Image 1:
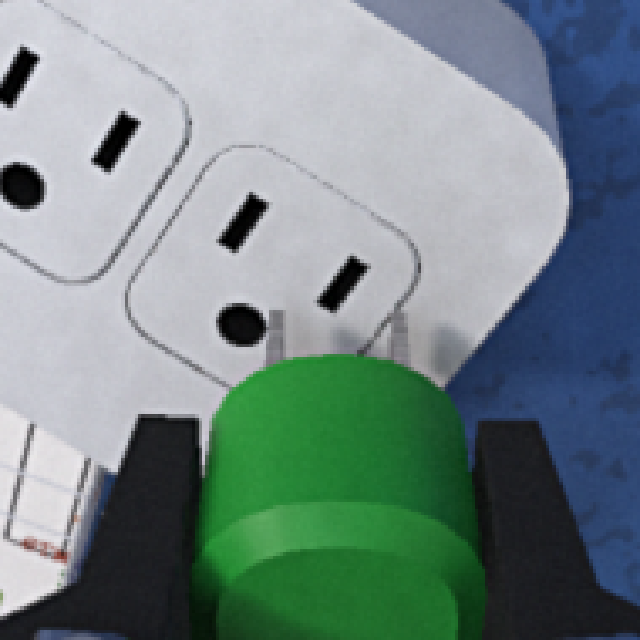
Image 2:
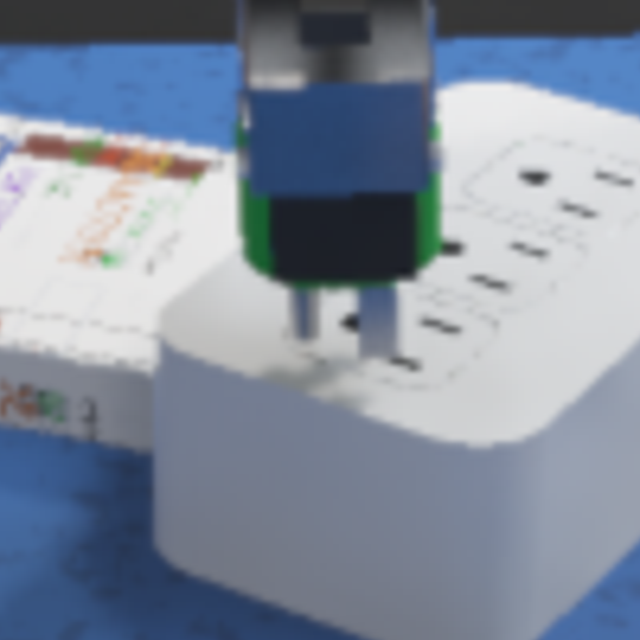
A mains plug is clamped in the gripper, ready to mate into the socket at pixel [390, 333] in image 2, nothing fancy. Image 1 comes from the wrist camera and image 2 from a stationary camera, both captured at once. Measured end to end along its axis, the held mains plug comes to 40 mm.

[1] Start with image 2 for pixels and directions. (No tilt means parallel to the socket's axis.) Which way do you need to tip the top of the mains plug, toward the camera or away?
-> away
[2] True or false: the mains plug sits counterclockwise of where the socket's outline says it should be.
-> True.
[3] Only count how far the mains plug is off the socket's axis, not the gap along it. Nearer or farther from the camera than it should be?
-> nearer
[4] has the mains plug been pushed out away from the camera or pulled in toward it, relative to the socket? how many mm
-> pulled in toward the camera, 8.4 mm
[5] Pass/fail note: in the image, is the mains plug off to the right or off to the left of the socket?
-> Off to the left
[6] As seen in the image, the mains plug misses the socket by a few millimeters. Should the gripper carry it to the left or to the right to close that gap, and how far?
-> To the right, 7.0 mm
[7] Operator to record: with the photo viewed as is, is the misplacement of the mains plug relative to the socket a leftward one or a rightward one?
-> Leftward
